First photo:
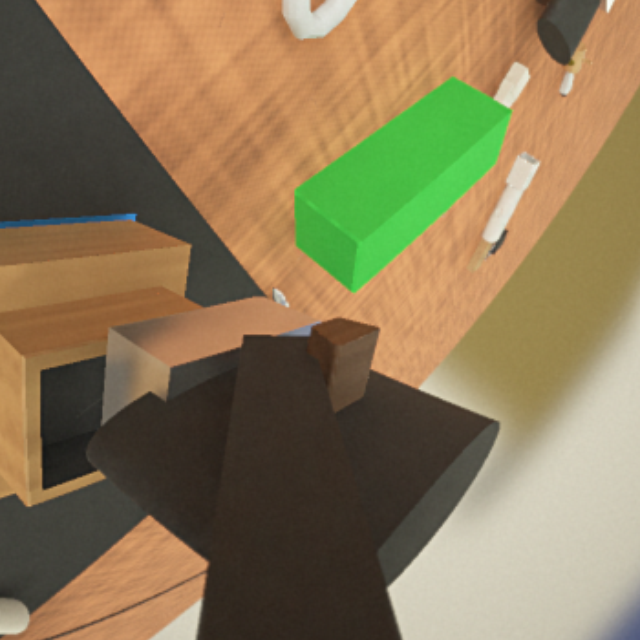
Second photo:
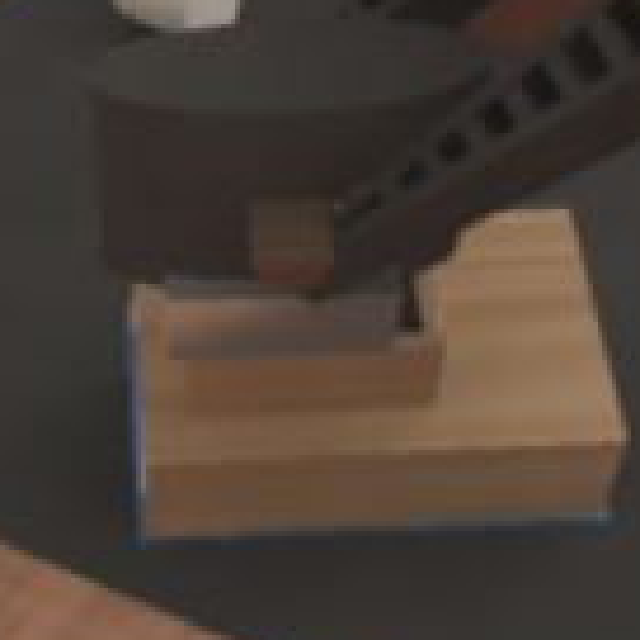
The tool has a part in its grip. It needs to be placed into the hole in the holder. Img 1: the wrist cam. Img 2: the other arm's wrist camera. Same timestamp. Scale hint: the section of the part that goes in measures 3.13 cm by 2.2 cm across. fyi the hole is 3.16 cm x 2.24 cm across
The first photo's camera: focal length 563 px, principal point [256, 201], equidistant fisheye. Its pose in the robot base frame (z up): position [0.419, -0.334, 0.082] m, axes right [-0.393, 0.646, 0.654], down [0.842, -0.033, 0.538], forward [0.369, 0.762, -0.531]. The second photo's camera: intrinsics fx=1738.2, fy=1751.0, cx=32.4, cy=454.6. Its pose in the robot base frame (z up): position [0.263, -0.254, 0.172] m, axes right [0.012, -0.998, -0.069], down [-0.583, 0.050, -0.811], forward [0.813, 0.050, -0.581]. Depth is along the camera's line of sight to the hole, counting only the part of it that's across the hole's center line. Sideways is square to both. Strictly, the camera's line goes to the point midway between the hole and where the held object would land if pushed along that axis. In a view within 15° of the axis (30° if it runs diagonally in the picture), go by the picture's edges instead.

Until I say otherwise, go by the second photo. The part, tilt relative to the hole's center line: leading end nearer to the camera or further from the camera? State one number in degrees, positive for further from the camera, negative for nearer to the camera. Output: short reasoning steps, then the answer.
If it were straight, the part would be seen about 40° from end-on
It's seen about 40° from end-on
Its rear end leans 40 - 40 = 0°
=> 0

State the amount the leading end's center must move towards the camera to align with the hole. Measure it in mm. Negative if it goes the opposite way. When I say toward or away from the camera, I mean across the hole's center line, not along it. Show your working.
The second photo: leading end at [273, 298], hole at [306, 278]
The first photo: leading end at [181, 371], hole at [124, 408]
Let g be the gap along the axis, d the offset away from the second photo's camera, and s the offset to the right in the second photo
s ≈ -4.6 mm
In the second photo it looks -3.1 mm out along the axis: 0.65 g + 0.76 d + 0.01 s = -3.1
In the first photo it looks -10.2 mm across the axis (down is positive): 0.81 d + 0.59 s = -10.2
Solving: g = 6.1 mm, d = -9.2 mm
=> -9.2

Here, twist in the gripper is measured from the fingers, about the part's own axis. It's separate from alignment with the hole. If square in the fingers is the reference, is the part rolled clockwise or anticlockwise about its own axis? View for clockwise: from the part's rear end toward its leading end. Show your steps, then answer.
Across its leading end, its midline runs from [169, 302] to [378, 294]
Square in the fingers, that would run from [172, 321] to [372, 276]
So it's rolled about 13° clockwise
=> clockwise
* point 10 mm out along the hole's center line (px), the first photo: [164, 438]
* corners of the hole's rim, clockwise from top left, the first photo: [40, 370], [201, 329], [188, 434], [42, 490]
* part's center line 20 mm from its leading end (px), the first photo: [279, 430]
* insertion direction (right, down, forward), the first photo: [-0.75, -0.22, 0.62]
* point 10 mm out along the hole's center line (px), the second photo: [310, 233]
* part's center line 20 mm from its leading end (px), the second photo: [279, 201]
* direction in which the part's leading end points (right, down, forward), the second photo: [0.07, 0.57, 0.82]
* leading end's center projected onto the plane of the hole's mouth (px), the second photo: [271, 325]
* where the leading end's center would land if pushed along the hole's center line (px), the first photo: [156, 356]

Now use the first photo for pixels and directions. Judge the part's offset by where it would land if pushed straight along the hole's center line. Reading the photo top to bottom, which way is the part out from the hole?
Toward the top

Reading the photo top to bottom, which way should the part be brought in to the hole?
Toward the bottom
